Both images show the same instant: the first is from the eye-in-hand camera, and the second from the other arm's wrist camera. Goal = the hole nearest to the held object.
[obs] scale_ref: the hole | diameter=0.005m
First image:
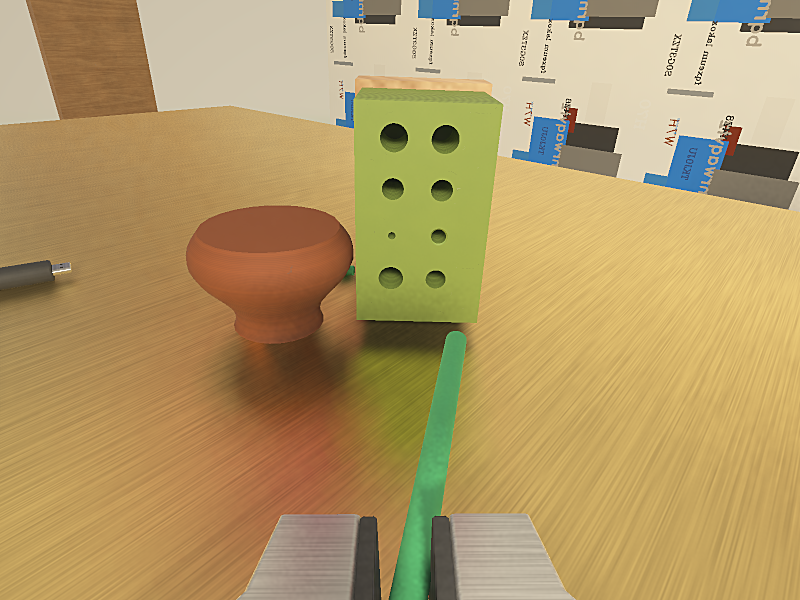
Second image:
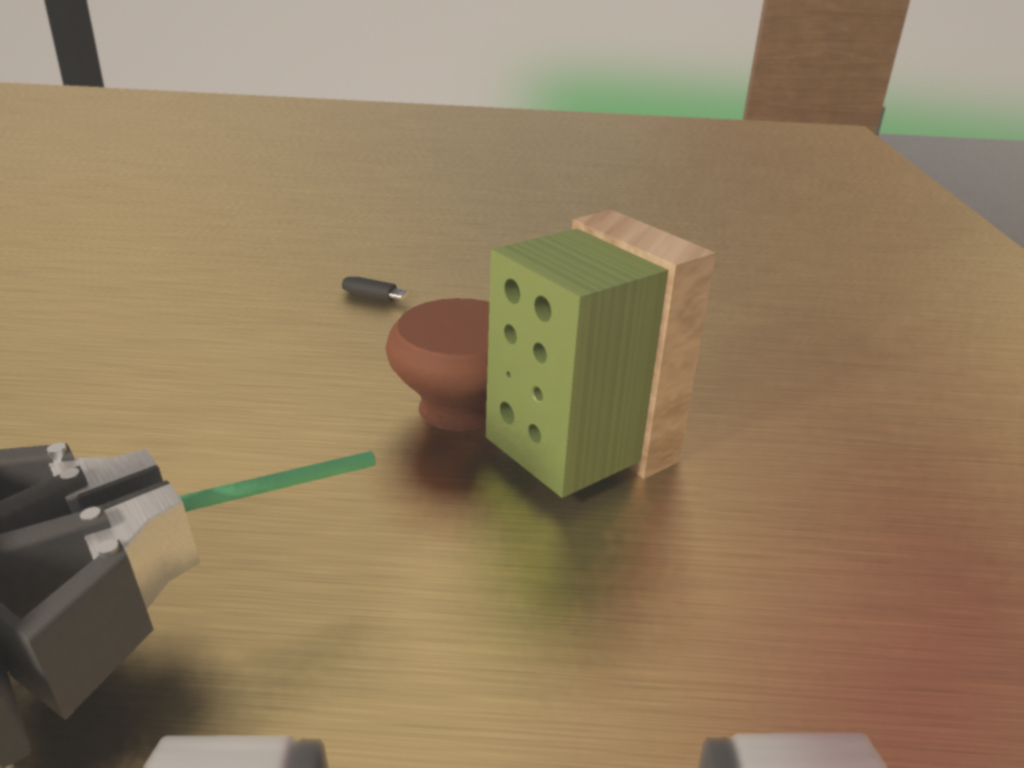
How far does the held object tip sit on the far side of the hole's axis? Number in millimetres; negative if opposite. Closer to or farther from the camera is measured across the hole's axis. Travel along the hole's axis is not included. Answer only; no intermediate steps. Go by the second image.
0.7
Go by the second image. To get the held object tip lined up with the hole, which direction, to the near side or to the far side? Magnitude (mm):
Near side, 0.7 mm
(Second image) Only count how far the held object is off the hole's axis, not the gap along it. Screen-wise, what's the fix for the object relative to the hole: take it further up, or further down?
Take it further up on the screen.
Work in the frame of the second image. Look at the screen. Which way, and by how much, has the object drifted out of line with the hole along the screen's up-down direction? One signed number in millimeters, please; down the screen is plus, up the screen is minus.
+0.8 mm
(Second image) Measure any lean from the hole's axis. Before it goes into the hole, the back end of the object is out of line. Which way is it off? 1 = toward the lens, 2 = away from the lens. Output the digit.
2
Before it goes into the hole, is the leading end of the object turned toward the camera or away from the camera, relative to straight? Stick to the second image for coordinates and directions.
toward
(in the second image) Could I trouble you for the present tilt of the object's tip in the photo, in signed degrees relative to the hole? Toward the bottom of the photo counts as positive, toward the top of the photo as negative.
+7°
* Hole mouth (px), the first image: (438, 237)
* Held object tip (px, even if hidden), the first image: (456, 338)
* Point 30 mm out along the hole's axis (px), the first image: (445, 275)
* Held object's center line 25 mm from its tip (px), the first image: (443, 409)
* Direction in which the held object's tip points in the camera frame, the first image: [0.19, -0.47, 0.86]
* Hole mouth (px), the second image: (537, 394)
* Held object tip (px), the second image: (373, 458)
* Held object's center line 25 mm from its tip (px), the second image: (288, 478)
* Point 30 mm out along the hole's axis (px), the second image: (463, 422)
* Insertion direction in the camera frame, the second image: [0.79, -0.28, 0.54]
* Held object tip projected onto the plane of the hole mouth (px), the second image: (536, 396)
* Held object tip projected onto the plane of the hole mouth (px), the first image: (438, 239)
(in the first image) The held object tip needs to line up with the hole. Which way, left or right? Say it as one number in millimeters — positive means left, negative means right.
-0.3
